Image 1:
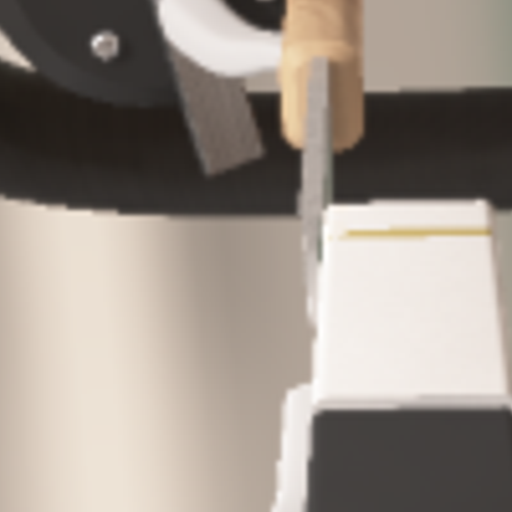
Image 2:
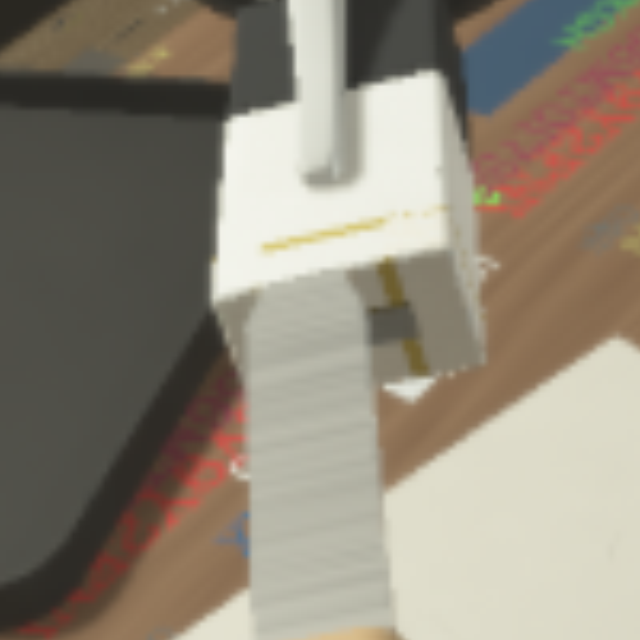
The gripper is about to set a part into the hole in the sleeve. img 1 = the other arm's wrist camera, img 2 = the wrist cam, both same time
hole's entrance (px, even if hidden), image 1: [412, 319]
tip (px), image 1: [313, 289]
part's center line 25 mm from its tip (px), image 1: [317, 196]
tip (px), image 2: [303, 279]
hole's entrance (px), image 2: [349, 332]
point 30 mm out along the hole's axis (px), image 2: [348, 521]
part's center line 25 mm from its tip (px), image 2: [311, 426]
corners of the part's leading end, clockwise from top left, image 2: [264, 284], [339, 266], [342, 275], [267, 293]
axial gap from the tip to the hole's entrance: 2.7 mm
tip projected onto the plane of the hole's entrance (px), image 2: [303, 264]
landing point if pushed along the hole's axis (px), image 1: [312, 302]
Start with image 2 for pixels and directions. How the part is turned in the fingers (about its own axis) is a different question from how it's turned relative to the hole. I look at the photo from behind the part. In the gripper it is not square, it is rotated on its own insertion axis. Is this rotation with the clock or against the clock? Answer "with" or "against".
against
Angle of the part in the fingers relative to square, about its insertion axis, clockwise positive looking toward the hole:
-12°
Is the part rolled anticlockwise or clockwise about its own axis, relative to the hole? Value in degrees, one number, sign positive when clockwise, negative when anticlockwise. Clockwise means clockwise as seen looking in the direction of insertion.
1
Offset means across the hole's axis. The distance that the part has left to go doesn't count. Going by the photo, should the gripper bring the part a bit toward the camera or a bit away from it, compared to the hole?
A bit away from the camera, 8.3 mm.
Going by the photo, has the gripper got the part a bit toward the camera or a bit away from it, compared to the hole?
A bit toward the camera, 8.3 mm.
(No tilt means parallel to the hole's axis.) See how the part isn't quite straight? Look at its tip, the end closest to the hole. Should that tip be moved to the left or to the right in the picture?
Right
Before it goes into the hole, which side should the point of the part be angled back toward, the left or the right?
It should be angled back toward the right.
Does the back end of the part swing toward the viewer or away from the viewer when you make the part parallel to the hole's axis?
away
